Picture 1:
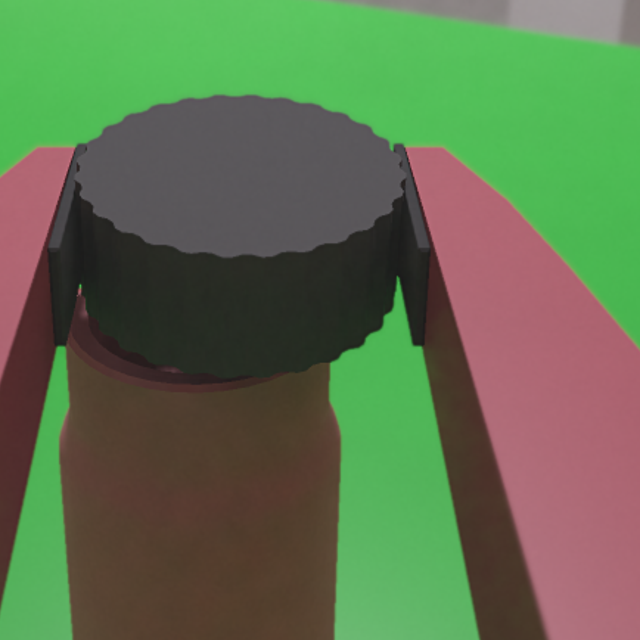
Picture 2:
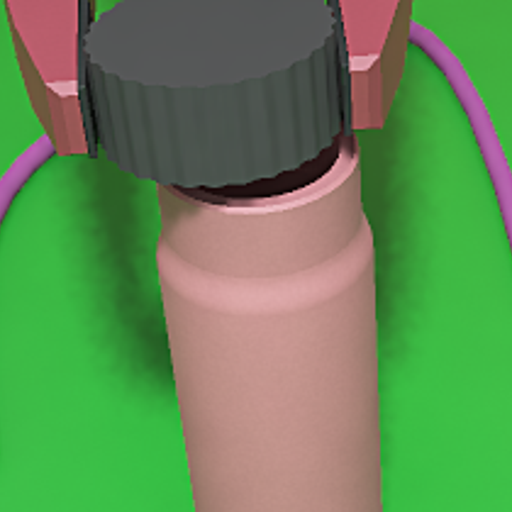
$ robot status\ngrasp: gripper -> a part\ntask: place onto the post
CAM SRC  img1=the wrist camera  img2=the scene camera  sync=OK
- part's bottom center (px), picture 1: [238, 280]
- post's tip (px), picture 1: [198, 312]
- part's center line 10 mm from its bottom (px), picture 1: [239, 208]
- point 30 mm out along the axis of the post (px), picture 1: [193, 79]
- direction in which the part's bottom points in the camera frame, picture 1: [-0.01, 0.86, 0.51]
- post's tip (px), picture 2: [255, 149]
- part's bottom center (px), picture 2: [221, 126]
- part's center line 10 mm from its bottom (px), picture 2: [213, 64]
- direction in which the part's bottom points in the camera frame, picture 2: [0.06, 0.73, 0.68]
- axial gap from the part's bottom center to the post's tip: 4.5 mm
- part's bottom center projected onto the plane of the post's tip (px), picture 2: [224, 151]
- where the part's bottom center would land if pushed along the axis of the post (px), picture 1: [239, 313]
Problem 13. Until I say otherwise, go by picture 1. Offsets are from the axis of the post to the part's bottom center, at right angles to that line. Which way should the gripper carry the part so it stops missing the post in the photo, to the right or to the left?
It should carry it to the left.
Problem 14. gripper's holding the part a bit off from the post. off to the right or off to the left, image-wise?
to the right
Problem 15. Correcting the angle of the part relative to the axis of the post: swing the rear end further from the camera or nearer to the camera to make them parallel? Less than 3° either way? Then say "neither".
further
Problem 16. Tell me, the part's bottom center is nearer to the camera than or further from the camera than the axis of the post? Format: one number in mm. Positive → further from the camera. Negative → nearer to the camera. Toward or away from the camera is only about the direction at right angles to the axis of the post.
-0.3
